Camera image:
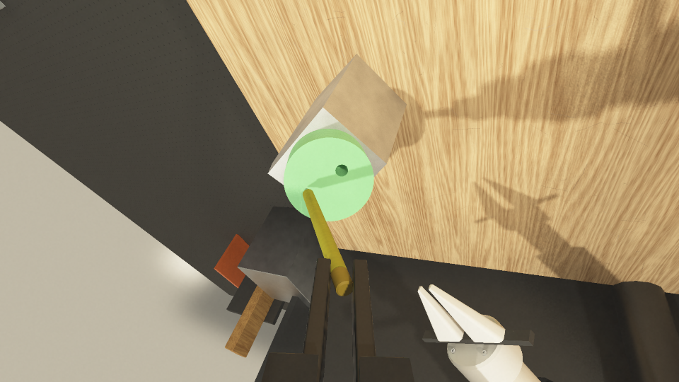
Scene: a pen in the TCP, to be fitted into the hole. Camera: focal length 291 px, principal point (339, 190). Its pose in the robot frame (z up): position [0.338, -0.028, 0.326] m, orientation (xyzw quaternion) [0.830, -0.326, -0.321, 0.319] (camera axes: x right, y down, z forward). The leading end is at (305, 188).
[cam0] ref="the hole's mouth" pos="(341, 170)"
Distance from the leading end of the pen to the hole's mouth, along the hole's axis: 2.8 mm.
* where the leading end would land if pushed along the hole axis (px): (305, 187)
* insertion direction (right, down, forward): [-0.07, -0.41, 0.91]
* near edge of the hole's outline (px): (341, 164)
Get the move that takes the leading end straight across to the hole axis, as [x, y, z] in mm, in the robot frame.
[28.8, -15.5, -20.5]
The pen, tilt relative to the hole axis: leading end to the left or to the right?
left
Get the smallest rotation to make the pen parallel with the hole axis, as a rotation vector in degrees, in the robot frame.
[-6, -7, 4]
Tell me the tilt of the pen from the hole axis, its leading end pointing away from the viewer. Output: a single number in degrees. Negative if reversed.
0
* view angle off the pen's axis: 24°
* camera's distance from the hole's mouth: 28.0 cm
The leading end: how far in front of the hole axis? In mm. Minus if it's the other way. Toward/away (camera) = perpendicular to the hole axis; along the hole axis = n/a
-15
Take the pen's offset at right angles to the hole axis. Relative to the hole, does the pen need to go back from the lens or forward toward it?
Forward toward the lens, 15 mm.
